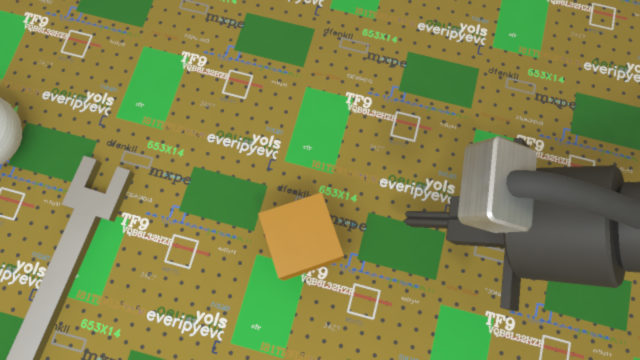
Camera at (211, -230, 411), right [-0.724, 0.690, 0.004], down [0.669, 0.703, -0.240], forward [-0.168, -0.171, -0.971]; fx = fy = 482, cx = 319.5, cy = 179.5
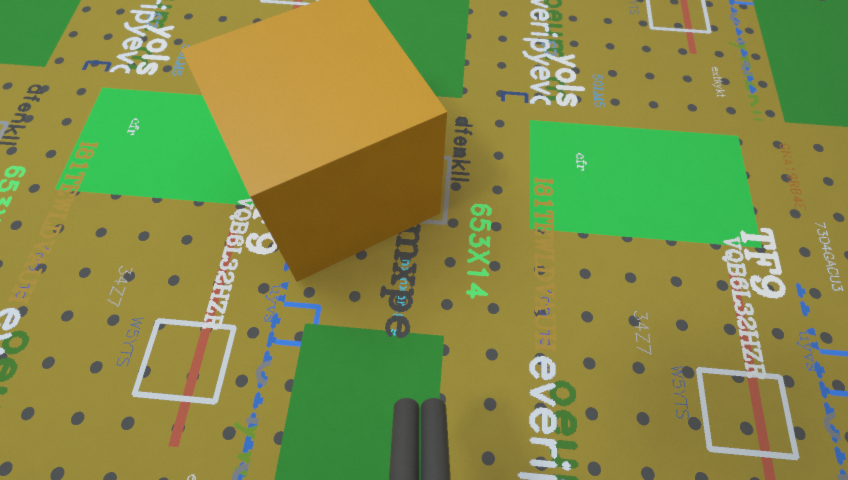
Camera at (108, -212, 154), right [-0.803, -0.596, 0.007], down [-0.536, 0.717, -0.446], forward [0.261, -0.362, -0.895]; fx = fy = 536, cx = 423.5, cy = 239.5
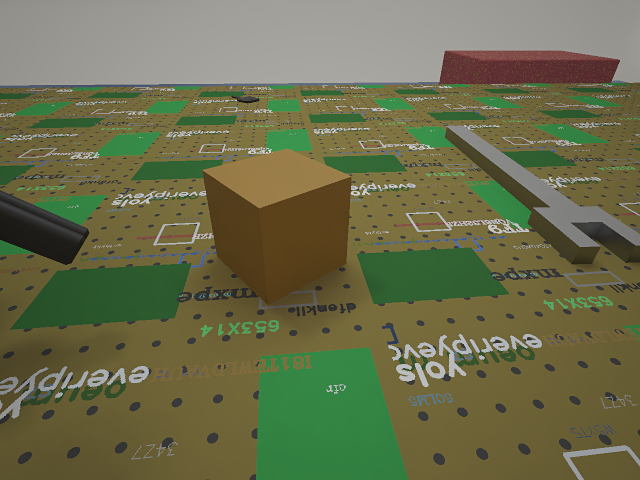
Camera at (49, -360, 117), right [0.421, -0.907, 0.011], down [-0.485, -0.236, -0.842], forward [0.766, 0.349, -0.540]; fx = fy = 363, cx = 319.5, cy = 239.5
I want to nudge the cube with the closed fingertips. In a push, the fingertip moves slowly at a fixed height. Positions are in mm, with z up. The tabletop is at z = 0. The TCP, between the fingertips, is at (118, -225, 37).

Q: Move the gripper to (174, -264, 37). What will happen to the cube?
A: It slides along with almost no turn.

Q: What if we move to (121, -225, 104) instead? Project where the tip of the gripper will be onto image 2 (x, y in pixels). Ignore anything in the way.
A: (388, 295)

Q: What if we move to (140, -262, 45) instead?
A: (438, 222)

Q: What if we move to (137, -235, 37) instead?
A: (376, 329)
